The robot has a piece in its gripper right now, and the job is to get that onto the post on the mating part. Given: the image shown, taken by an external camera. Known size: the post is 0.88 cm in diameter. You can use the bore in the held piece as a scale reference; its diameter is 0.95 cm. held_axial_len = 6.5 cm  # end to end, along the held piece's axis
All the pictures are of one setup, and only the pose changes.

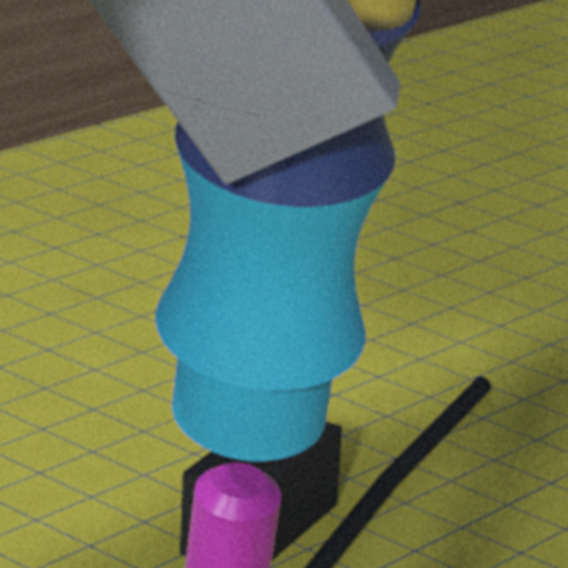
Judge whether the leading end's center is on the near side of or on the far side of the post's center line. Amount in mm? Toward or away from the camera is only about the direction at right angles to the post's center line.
0 mm
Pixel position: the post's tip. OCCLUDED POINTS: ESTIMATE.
x=239, y=480

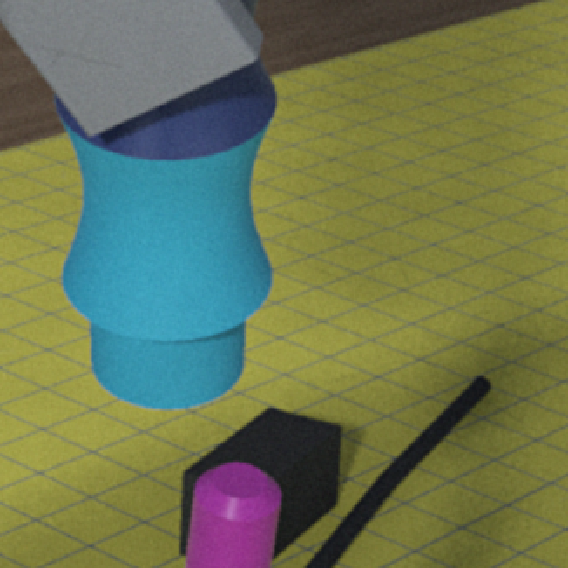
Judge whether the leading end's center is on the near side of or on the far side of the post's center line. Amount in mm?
5 mm to the far side
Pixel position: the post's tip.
x=239, y=480

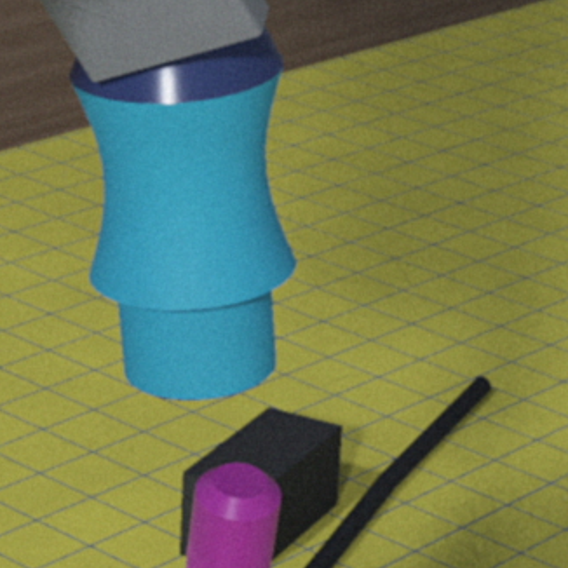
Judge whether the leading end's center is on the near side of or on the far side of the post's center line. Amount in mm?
6 mm to the far side
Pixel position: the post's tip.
x=239, y=480

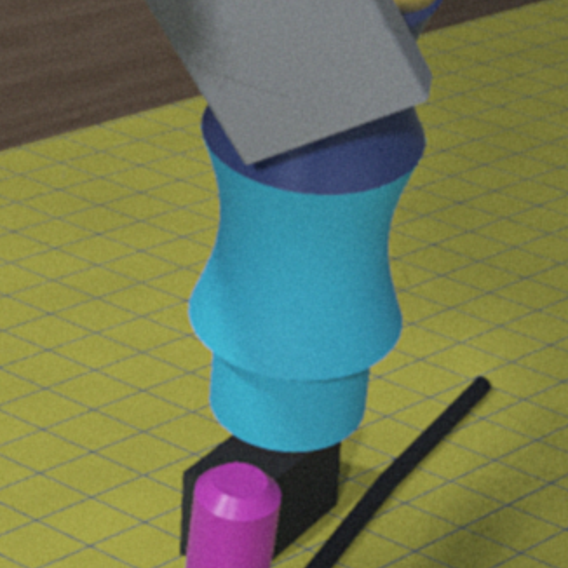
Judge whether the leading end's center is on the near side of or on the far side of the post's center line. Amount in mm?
2 mm to the near side
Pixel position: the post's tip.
x=239, y=480

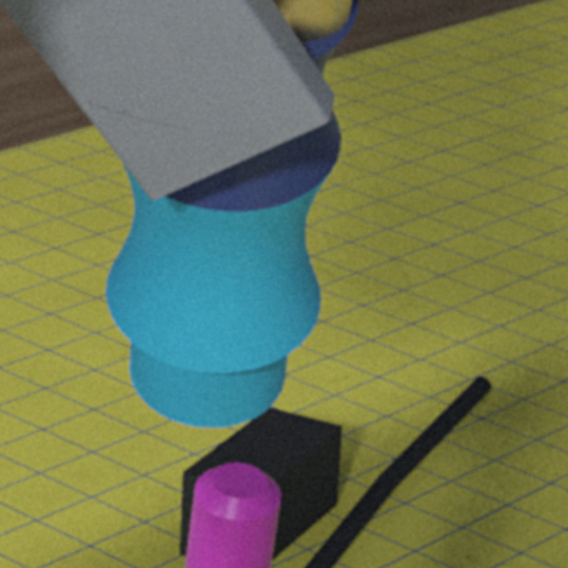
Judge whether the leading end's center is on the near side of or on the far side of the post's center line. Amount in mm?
0 mm
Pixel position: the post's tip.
x=239, y=480
